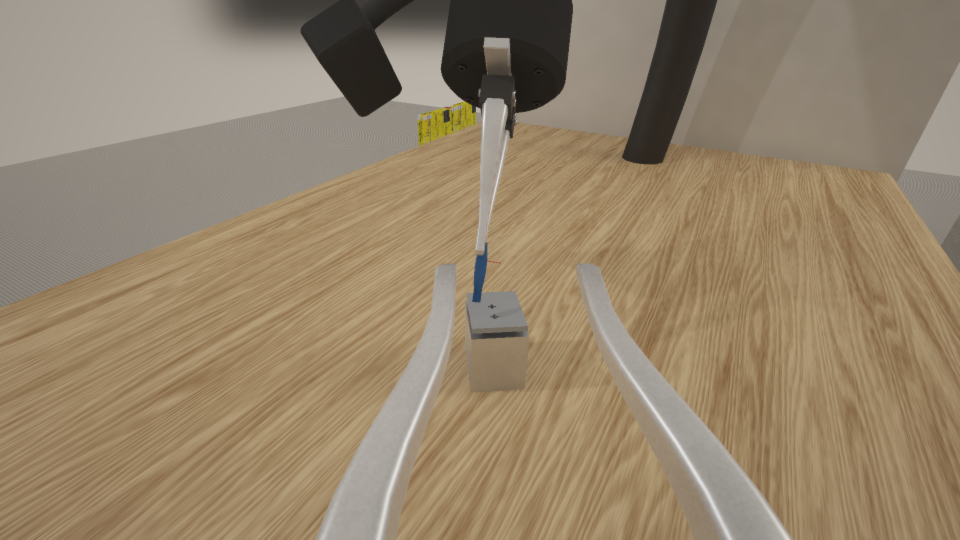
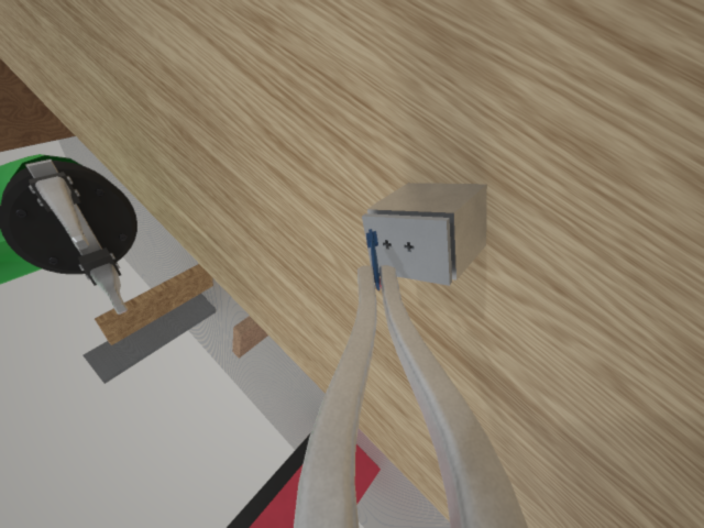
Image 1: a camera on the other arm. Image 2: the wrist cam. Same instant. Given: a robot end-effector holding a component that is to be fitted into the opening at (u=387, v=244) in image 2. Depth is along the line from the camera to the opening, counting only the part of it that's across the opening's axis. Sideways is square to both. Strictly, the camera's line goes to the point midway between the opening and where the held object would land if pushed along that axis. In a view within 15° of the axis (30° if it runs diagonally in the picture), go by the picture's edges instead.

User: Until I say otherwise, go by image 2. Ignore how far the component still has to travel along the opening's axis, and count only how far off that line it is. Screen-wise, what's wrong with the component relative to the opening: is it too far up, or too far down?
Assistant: It's too far up on the screen.
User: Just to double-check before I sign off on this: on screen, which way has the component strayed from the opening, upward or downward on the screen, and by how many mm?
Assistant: Upward, 8.4 mm
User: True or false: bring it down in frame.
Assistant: True
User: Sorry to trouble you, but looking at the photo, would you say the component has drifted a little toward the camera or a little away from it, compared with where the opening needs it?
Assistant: toward
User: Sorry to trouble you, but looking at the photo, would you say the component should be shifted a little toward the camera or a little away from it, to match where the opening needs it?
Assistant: away
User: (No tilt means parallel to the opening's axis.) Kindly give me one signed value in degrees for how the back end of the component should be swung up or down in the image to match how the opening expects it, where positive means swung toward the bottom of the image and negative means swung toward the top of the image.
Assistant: -29°
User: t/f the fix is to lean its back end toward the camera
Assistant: false
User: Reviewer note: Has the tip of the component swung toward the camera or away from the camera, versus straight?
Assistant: The tip has swung 21° away from the camera.
